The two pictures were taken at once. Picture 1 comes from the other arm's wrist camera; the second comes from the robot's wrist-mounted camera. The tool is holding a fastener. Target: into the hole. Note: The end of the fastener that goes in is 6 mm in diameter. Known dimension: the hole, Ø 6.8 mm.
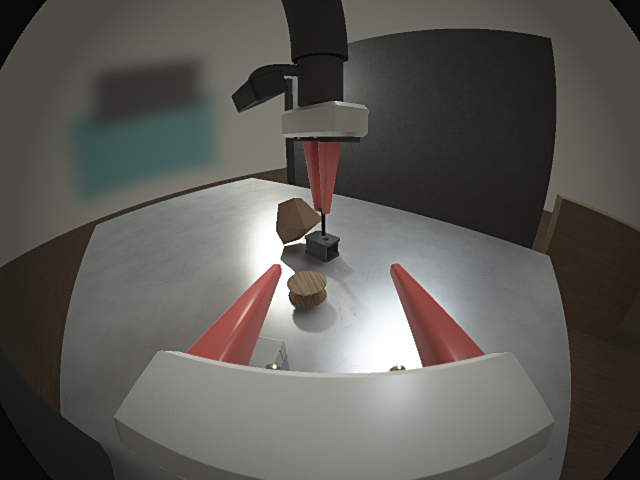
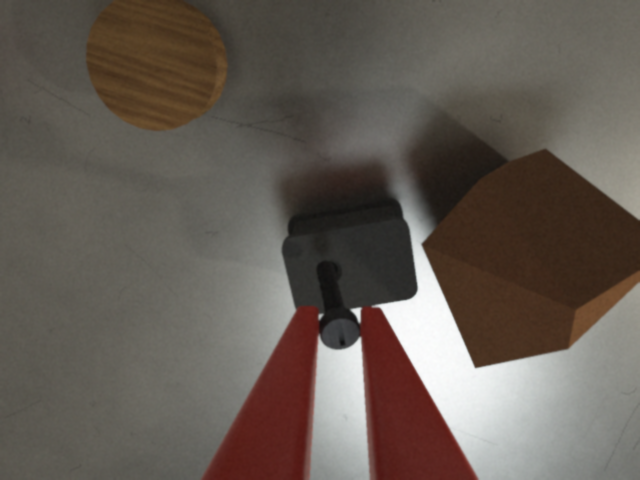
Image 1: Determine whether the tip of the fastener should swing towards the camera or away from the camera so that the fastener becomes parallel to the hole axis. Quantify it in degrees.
Away, 10°
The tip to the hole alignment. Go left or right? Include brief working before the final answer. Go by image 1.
Tip at [323, 235], hole at [325, 239]
Gap along the axis ≈ 6.8 mm
Pushed straight in, it lands at [323, 240]
Its miss has a component of 2.1 px left
Scale that way ≈ 0.74 px/mm
Offset = 2.1 / 0.74 = 2.8 mm
Final answer: Right
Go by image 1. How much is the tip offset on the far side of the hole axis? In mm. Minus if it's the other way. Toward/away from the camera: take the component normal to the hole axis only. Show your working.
Image 1: tip at [323, 235], hole at [325, 239]
Image 2: tip at [324, 267], hole at [328, 271]
Let g be the gap along the axis, d the offset away from image 1's camera, and s the offset to the right in image 1
s ≈ -2.8 mm
In image 1 it looks 4.6 mm out along the axis: 0.9 g + 0.44 d = 4.6
In image 2 it looks -1.2 mm across the axis (right is positive): 0.83 d - 0.56 s = -1.2
Solving: g = 6.7 mm, d = -3.3 mm
Final answer: -3.3
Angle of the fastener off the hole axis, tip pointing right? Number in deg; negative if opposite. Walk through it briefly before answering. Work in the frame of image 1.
Tip at [323, 235]
20 mm back along its center line: [323, 220]
If it were straight, that would be at [323, 221]
The difference has a component of 0.0 px right
At about 0.77 px/mm, that's 0.0 / 0.77 = 0.0 mm
Its rear end leans asin(0.0 / 20) = 0° that way
Final answer: 0
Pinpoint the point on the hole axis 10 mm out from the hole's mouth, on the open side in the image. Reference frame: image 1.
[325, 232]
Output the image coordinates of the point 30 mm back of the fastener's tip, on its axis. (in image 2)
[337, 320]
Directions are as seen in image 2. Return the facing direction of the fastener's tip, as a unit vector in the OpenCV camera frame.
[-0.11, -0.45, 0.89]
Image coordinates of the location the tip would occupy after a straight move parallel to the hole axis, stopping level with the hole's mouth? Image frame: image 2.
[325, 260]
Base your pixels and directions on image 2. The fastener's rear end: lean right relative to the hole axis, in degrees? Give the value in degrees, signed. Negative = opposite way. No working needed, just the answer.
+8
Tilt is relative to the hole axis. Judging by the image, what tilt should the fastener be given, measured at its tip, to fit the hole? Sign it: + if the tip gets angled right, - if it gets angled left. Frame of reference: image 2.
8°
